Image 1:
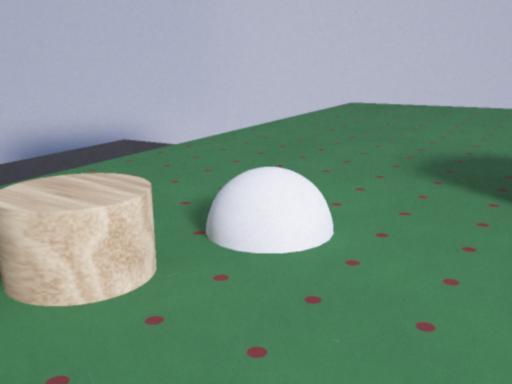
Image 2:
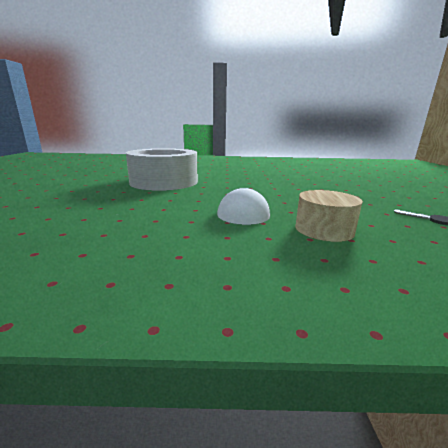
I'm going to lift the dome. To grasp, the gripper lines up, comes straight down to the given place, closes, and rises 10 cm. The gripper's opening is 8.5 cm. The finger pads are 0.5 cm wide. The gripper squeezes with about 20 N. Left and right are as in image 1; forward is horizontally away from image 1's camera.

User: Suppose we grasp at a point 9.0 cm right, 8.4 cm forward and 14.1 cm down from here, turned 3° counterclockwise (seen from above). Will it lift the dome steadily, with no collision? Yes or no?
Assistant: No
